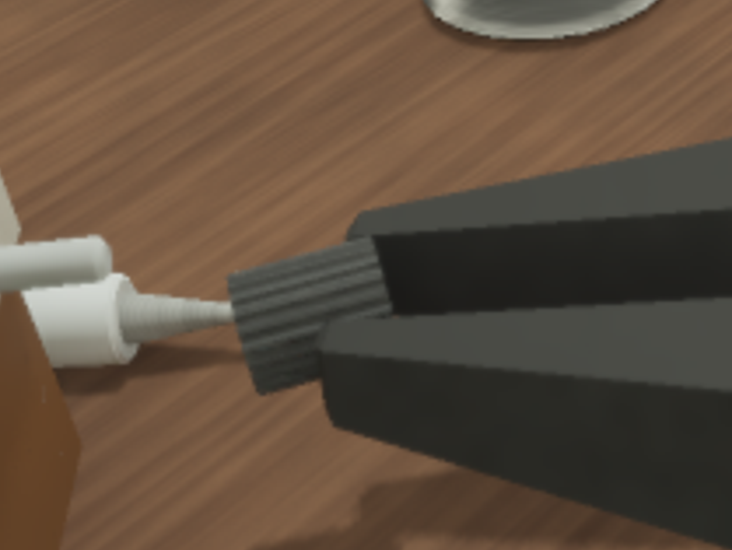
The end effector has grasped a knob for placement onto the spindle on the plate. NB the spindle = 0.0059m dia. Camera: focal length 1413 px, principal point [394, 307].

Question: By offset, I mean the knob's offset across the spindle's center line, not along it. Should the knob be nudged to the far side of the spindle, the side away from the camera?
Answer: No
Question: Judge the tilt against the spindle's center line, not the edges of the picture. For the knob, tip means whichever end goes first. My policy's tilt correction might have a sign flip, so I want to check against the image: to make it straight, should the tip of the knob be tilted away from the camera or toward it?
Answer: The tip should be tilted away from the camera.
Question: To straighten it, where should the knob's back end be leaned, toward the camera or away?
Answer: It should be leaned toward the camera.
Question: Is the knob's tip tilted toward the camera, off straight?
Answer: Yes.
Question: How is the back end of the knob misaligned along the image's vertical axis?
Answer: Tilted up
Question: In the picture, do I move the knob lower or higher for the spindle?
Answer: Move it higher in the picture.
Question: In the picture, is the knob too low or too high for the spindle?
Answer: It's too low in the picture.
